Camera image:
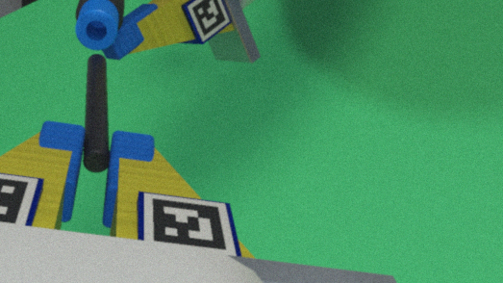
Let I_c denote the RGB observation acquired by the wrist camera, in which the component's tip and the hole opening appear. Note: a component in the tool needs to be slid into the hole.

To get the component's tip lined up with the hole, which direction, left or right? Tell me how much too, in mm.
Left, 2.1 mm

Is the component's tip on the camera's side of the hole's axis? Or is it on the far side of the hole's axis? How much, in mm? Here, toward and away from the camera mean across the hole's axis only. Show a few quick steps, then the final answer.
Tip at (96, 62), hole at (96, 30)
Gap along the axis ≈ 11.8 mm
Pushed straight in, it lands at (99, 49)
Its miss has a component of 17.3 px away from the camera
Scale that way ≈ 2.94 px/mm
Offset = 17.3 / 2.94 = 5.9 mm
Answer: Far side, 5.9 mm

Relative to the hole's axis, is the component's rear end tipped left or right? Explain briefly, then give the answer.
Tip at (96, 62)
50 mm back along its center line: (96, 141)
If it were straight, that would be at (82, 139)
The difference has a component of 14.1 px right
At about 4.27 px/mm, that's 14.1 / 4.27 = 3.3 mm
Its rear end leans asin(3.3 / 50) = 4° that way, so its tip points left
Answer: Right
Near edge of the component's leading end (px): (98, 54)
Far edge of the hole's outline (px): (94, 40)
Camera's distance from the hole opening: 19.2 cm
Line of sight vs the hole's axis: 19°
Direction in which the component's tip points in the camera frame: [-0.07, -0.50, 0.86]
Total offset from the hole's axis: 6.3 mm
